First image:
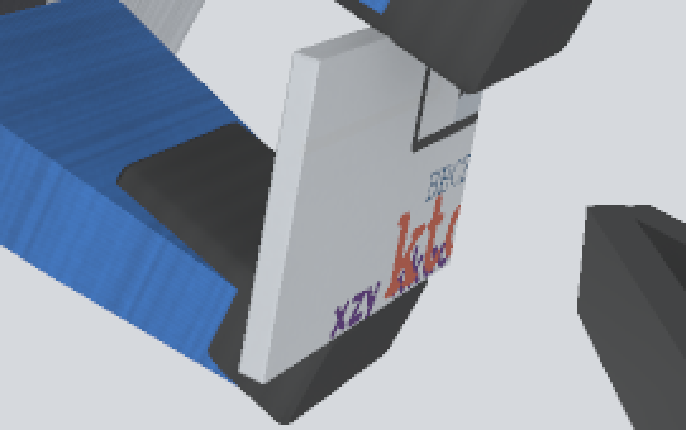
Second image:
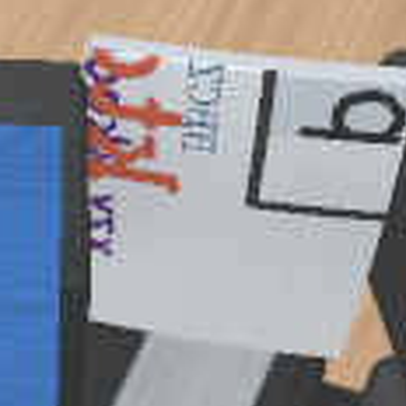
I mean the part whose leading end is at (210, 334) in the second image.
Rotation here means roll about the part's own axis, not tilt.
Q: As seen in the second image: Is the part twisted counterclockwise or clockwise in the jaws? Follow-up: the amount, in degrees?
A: clockwise, 18°
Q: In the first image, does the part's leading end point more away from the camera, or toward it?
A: toward
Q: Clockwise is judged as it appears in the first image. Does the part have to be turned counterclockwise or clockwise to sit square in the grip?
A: clockwise
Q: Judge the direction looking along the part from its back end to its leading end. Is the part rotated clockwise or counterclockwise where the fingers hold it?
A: clockwise
